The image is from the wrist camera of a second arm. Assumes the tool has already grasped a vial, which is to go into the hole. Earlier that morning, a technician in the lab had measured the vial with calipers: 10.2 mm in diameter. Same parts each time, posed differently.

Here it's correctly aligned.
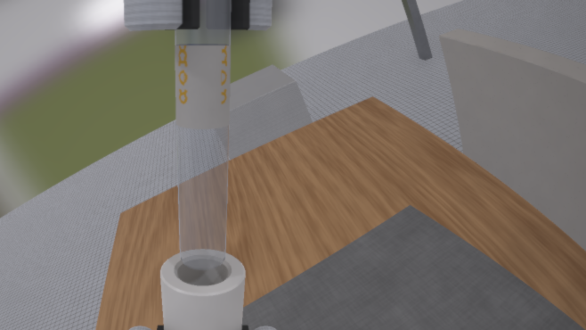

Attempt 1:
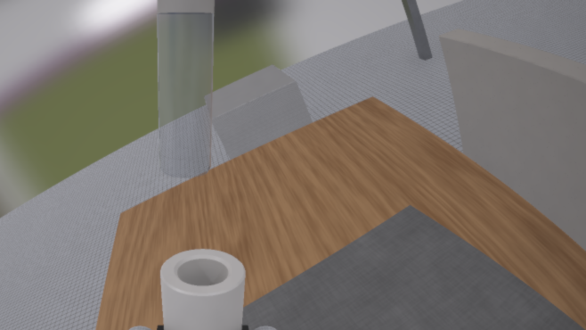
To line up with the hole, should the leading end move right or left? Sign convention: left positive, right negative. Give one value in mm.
-3.5

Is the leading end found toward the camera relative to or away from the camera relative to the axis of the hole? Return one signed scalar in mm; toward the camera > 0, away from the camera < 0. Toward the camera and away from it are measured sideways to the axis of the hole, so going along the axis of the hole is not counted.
0.9

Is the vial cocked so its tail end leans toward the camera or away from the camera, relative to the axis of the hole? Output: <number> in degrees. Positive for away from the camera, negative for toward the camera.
0

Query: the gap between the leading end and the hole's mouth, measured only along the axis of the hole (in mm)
23.8 mm

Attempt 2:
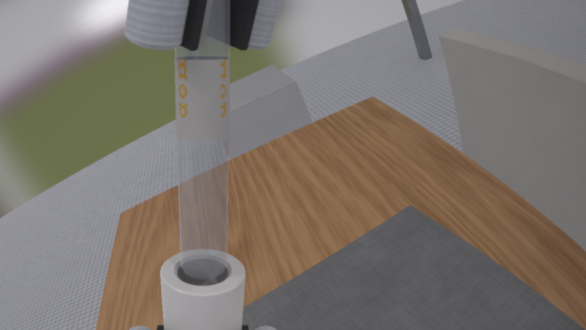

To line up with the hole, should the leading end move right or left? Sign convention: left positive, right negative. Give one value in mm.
0.2

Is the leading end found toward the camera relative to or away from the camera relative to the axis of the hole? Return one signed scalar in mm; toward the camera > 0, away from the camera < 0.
-0.2

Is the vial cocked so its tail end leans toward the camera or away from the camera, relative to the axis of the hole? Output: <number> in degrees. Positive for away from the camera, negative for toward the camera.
0

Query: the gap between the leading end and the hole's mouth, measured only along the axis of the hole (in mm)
0.2 mm

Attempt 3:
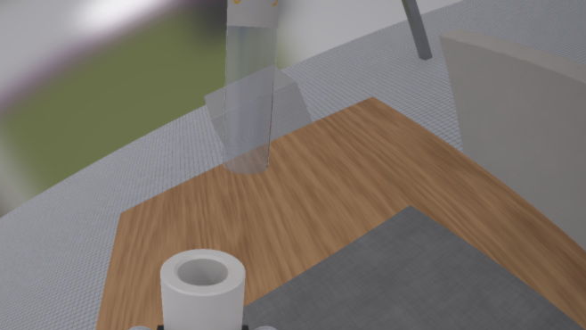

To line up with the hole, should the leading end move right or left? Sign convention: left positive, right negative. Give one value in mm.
8.8

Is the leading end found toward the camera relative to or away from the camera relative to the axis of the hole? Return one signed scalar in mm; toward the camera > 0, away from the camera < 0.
-8.3

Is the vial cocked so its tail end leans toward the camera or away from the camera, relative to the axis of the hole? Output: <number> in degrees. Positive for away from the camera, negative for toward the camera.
0

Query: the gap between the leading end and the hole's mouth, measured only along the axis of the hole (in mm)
21.5 mm
